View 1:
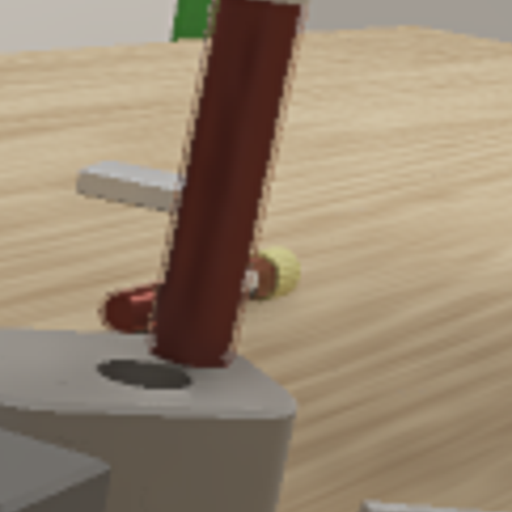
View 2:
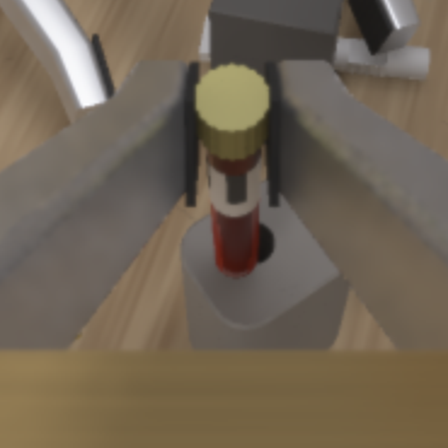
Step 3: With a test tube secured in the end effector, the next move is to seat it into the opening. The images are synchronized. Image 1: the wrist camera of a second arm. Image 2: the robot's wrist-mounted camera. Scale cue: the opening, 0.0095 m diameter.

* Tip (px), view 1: x=188, y=358
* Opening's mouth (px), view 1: x=144, y=374
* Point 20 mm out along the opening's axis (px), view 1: x=179, y=168
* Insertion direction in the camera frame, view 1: [-0.11, 0.91, 0.40]
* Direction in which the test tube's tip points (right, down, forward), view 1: [-0.14, 0.93, 0.34]
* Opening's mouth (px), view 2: x=252, y=242
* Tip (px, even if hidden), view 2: x=236, y=257
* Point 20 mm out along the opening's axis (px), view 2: x=253, y=199
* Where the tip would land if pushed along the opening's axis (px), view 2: x=236, y=260
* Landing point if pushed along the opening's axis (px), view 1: x=186, y=372
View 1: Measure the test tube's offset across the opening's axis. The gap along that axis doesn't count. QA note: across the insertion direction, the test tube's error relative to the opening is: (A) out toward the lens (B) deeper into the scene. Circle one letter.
B
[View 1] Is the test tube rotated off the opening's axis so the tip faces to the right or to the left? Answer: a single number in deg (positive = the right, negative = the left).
-1
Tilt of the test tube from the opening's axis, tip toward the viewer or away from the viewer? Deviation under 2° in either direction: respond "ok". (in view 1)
Toward
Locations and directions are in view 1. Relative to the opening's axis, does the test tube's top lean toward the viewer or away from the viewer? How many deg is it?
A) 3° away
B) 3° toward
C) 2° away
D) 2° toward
A
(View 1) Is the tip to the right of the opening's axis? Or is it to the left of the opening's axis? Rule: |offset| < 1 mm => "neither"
Right
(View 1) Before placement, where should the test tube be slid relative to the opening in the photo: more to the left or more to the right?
It should be slid more to the left.
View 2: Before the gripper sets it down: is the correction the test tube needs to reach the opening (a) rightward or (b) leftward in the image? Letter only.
a
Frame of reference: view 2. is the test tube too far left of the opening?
yes
